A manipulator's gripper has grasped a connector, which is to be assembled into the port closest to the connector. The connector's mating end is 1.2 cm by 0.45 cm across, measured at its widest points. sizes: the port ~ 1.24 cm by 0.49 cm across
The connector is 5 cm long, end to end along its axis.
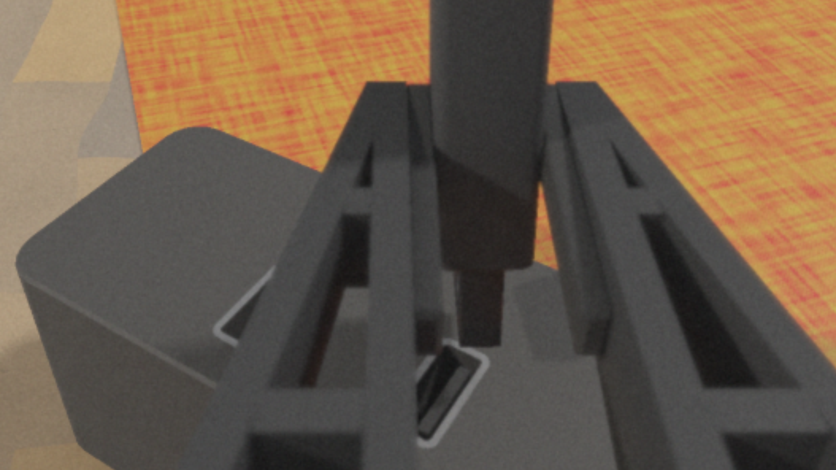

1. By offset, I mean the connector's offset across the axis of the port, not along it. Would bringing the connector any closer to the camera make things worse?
No
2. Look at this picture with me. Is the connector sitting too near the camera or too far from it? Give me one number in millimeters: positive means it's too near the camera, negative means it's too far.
-7.1 mm
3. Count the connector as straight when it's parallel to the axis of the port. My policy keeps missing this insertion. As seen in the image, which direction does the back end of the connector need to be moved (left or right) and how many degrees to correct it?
Right, 2 degrees
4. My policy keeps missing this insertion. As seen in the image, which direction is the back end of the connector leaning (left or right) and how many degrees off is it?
Left, 2 degrees
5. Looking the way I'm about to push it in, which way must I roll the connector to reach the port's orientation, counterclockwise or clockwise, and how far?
Clockwise, 32°.
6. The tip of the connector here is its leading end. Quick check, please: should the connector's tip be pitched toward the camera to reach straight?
No
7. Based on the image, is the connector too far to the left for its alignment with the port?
No
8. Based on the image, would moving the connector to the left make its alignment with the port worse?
No
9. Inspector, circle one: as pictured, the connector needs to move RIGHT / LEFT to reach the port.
Left
